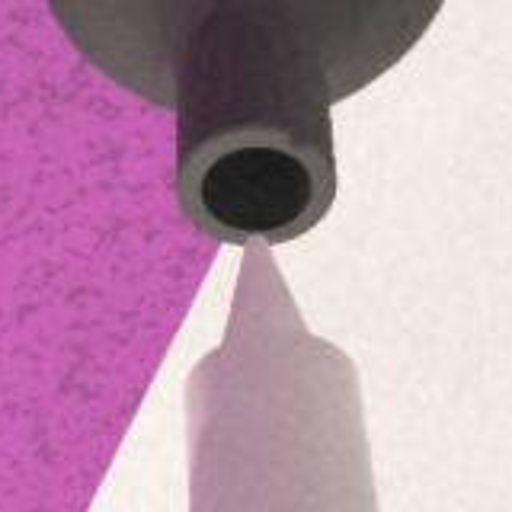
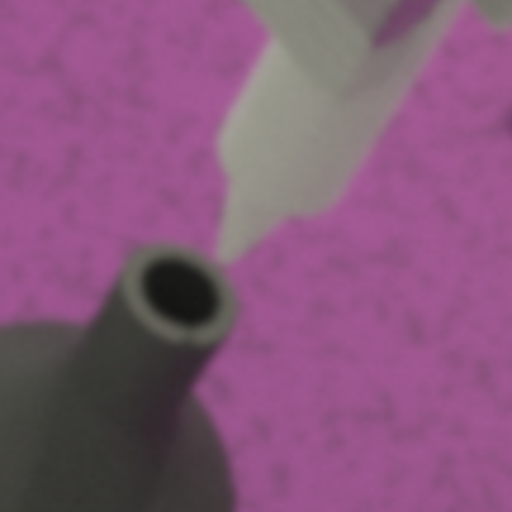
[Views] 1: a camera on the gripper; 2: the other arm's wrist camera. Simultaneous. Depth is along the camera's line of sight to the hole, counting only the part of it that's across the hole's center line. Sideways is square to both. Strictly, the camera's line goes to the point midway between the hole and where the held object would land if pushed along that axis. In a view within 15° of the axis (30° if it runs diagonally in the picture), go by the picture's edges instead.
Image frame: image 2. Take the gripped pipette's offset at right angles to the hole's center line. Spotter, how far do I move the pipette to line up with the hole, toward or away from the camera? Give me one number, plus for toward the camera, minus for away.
-1 mm
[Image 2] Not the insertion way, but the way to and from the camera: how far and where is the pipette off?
1 mm too close to the camera
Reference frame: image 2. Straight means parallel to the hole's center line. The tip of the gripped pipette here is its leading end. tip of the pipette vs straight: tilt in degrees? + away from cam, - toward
+2.4°
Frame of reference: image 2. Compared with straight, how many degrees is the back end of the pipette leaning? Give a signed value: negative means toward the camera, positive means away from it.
-2.4°
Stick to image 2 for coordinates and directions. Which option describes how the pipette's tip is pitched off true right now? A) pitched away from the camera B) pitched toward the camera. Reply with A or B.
A
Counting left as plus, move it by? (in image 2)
2 mm
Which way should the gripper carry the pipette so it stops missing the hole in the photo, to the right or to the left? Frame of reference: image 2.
It should carry it to the left.
